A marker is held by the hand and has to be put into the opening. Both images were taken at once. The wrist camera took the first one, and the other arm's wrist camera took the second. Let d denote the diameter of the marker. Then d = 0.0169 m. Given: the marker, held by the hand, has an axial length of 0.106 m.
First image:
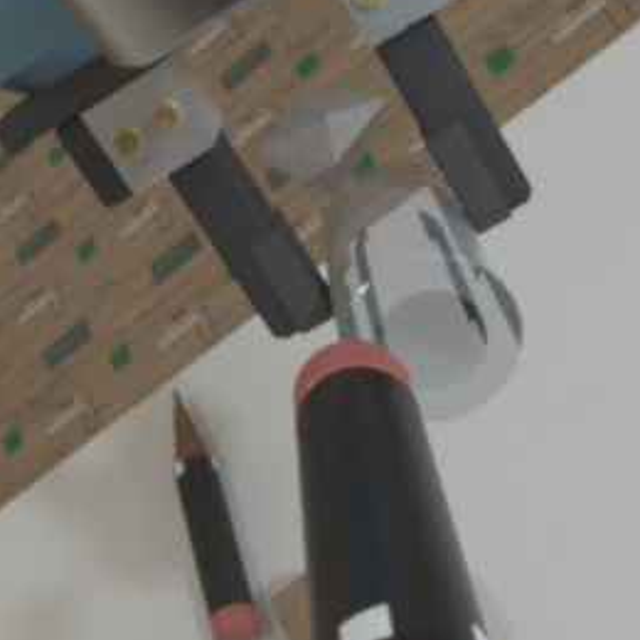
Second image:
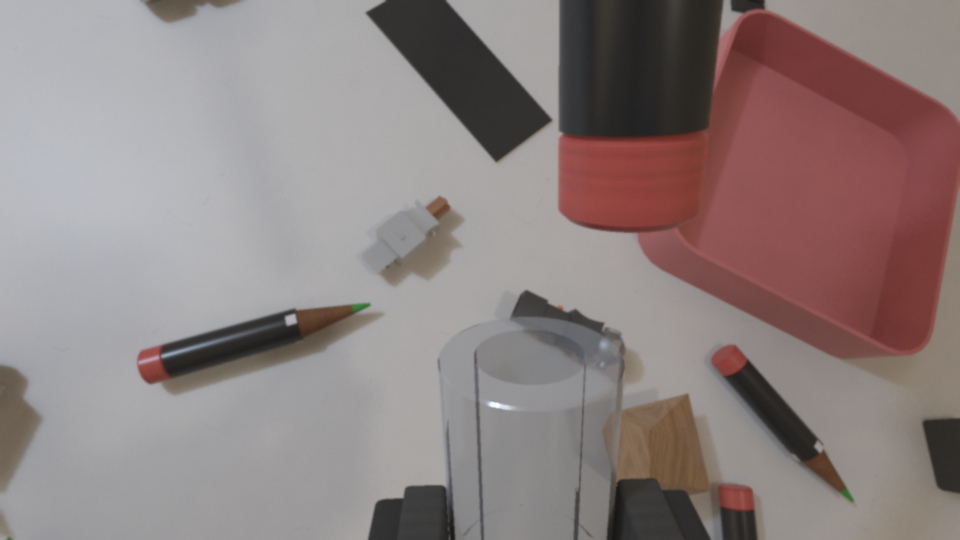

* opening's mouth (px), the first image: [431, 342]
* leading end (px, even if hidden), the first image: [352, 392]
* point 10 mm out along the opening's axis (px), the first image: [440, 368]
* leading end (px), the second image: [625, 214]
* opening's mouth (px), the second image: [529, 354]
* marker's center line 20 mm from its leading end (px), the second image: [635, 40]
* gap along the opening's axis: 25.4 mm
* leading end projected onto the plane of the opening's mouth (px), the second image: [613, 389]
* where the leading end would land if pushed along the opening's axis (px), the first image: [340, 322]

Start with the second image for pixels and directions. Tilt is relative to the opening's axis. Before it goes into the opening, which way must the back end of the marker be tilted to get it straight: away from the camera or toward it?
The back end must be tilted 3° away from the camera.

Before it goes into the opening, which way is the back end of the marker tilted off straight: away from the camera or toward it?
The back end is tilted 3° toward the camera.

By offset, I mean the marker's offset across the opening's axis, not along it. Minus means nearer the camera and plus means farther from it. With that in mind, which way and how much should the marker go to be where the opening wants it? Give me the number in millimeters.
+8.5 mm

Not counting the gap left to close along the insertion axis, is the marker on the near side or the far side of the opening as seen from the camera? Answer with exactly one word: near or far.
near

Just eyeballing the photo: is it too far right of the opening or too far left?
It's too far right.

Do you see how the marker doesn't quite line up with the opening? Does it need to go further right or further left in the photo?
It needs to go further left.

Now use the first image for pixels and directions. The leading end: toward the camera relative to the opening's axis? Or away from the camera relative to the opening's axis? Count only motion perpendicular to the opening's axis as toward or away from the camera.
toward
